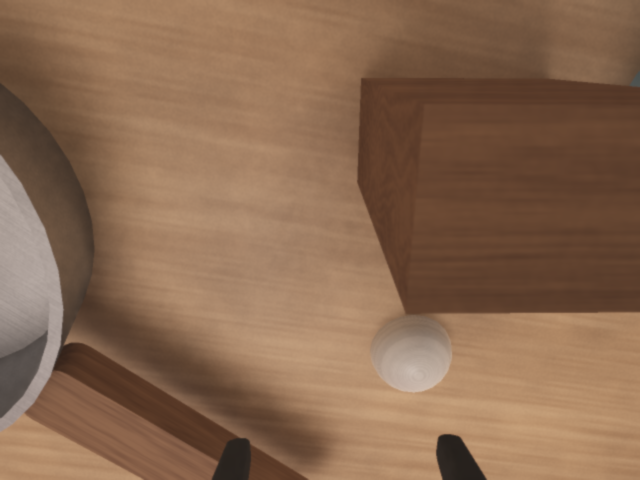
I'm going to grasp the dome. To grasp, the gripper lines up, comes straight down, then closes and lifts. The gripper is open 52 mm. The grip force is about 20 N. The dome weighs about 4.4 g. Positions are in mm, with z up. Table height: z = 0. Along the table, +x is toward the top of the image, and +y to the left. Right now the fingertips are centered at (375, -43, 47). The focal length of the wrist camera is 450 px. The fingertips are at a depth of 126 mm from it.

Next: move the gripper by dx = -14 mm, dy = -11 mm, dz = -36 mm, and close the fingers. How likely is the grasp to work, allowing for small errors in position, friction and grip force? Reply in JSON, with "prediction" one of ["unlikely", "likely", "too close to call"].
{"prediction": "unlikely"}
